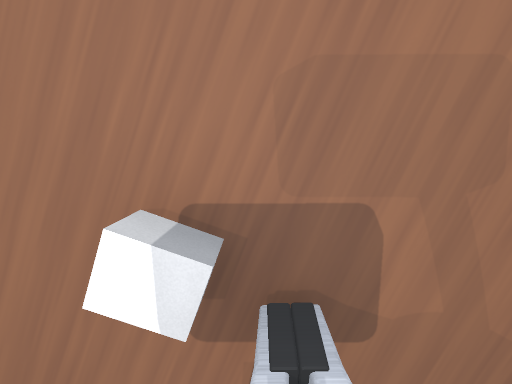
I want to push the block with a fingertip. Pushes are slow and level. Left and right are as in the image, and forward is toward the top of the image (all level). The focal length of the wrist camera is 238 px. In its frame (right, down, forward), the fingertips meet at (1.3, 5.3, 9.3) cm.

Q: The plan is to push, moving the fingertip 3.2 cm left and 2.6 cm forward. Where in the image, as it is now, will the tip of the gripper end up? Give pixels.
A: (205, 264)

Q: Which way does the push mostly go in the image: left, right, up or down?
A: left

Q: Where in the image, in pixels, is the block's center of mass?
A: (161, 269)

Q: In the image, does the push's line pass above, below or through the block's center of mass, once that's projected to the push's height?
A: Above it

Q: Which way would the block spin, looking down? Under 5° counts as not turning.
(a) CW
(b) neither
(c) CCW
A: c
